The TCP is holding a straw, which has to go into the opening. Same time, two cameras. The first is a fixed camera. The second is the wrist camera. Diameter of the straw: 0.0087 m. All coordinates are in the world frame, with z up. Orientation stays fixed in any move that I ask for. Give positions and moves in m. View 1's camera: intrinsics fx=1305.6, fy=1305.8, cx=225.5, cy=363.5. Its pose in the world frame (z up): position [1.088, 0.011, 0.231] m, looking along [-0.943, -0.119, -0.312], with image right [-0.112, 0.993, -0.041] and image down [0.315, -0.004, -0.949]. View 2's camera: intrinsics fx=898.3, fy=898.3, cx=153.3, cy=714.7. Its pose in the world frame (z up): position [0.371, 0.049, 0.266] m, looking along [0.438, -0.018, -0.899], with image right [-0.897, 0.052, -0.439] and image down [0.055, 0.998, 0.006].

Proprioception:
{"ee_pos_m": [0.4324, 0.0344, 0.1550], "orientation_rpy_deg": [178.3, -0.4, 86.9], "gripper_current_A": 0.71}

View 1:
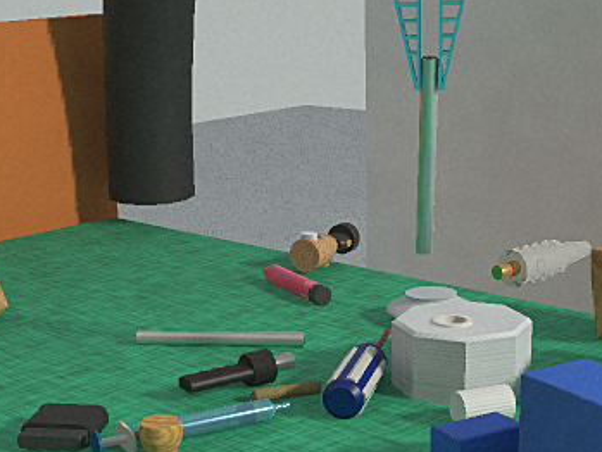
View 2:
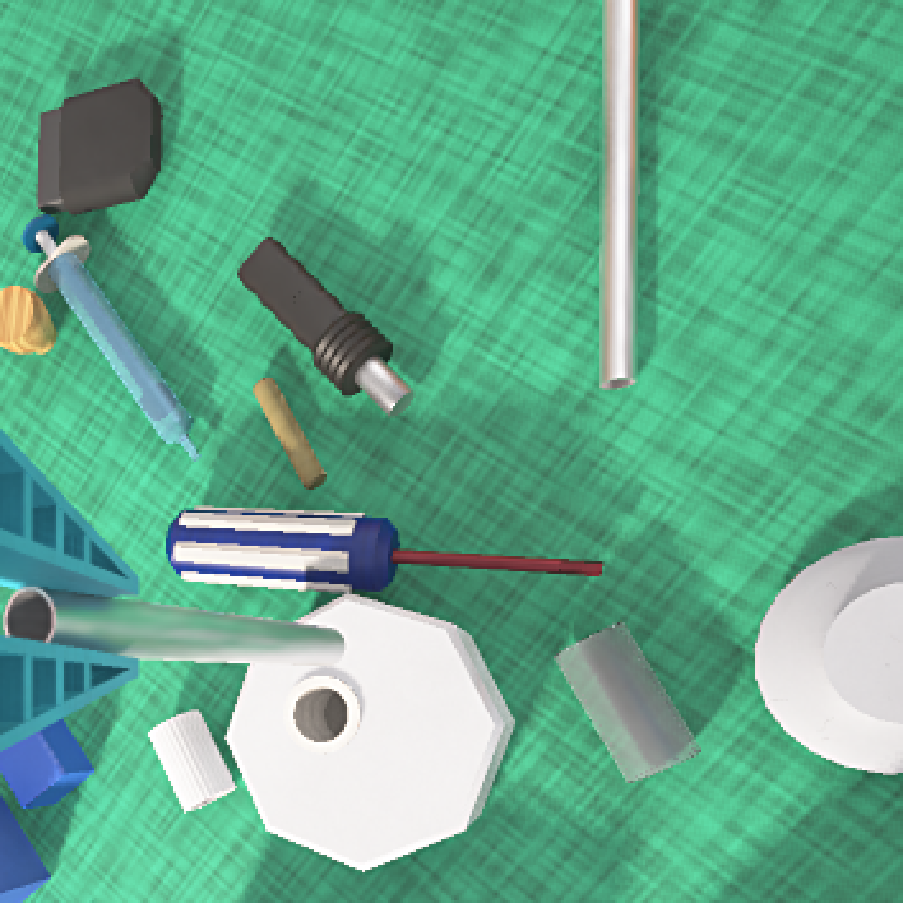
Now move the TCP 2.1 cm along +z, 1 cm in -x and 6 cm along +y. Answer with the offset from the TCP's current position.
[-0.0100, 0.0600, 0.0210]

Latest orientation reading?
[178.3, -0.4, 86.9]
